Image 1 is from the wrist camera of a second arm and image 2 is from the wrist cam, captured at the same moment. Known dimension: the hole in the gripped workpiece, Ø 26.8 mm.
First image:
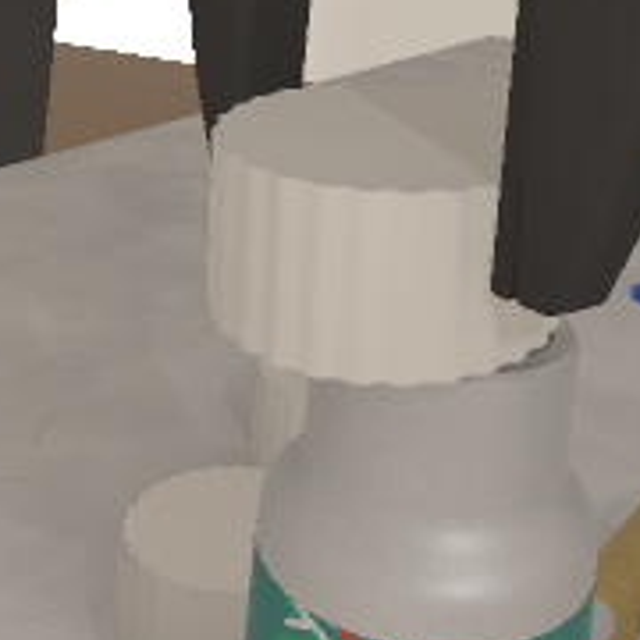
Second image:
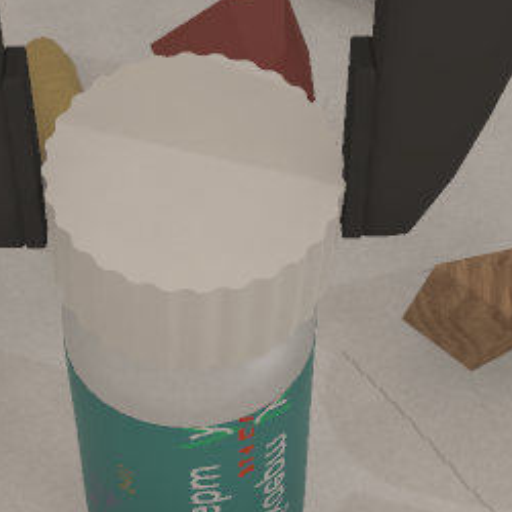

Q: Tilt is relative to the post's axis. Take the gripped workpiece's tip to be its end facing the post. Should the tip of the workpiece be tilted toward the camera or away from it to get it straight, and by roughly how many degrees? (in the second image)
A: Toward the camera, 6°
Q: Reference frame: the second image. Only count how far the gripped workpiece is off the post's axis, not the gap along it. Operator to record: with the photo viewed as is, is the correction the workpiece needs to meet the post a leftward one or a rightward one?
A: Leftward
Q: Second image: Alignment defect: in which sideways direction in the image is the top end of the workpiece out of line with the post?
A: Right
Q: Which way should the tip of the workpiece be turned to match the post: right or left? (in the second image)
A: Right
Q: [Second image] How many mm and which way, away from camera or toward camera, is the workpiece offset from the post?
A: 9.4 mm toward the camera.
